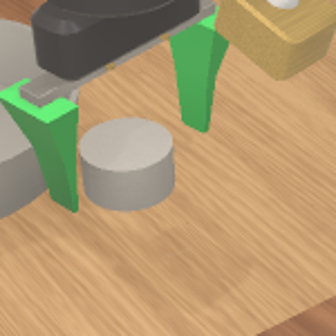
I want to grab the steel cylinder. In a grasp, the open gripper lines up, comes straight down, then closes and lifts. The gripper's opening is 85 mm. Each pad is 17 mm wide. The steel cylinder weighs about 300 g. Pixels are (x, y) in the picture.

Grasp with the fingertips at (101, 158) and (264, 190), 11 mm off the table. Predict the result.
A finger hits the steel cylinder on the way in.
